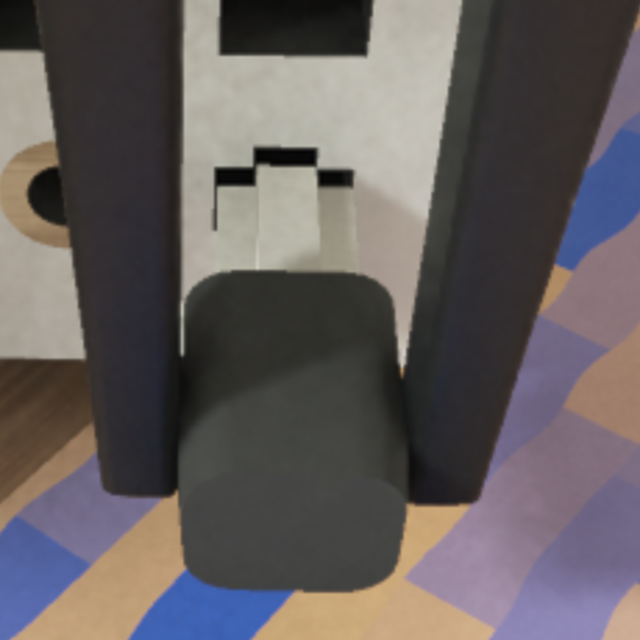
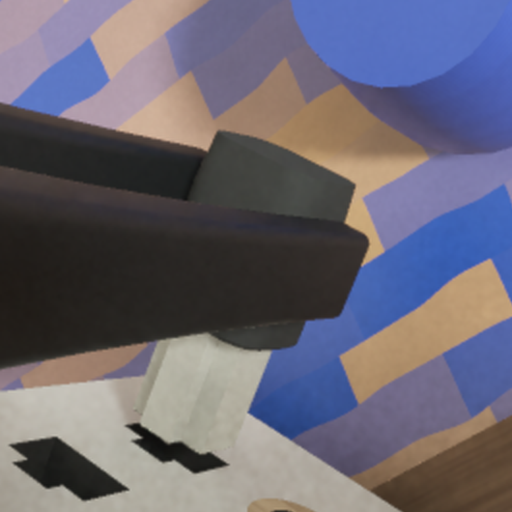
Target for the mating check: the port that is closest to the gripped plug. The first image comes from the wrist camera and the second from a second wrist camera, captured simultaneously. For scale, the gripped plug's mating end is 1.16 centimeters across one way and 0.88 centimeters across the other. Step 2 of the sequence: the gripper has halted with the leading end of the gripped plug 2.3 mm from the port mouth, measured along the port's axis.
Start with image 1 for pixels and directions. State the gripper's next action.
It's lined up and straight, so guide it straight in.
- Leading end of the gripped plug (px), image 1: (282, 215)
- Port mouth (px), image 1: (282, 200)
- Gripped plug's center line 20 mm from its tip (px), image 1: (287, 375)
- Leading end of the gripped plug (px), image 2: (182, 429)
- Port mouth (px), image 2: (177, 445)
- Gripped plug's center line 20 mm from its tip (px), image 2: (239, 284)
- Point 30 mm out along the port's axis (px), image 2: (263, 226)
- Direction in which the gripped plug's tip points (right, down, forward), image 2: [-0.38, 0.91, 0.19]
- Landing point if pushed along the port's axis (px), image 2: (176, 445)
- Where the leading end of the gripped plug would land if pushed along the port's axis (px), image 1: (282, 199)
